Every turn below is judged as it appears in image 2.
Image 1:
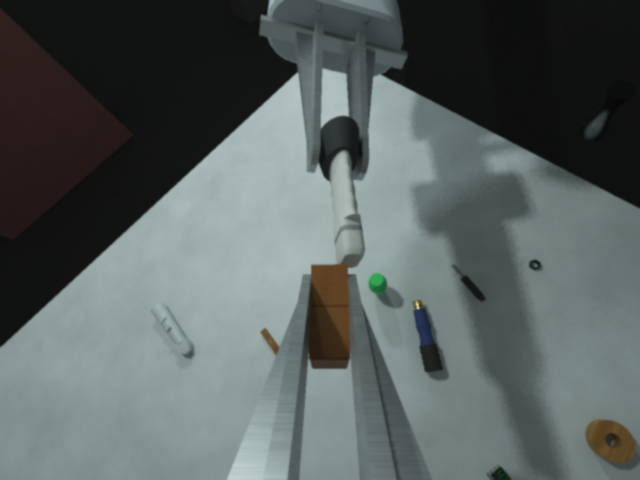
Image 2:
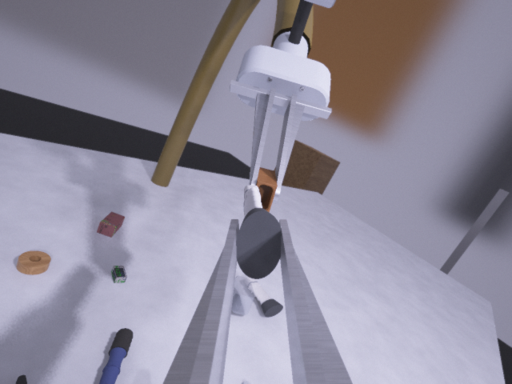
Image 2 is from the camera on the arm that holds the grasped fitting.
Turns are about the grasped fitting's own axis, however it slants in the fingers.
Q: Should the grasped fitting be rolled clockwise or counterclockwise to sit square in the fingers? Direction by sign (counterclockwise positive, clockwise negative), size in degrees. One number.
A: 4
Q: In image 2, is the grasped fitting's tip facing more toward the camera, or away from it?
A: Away
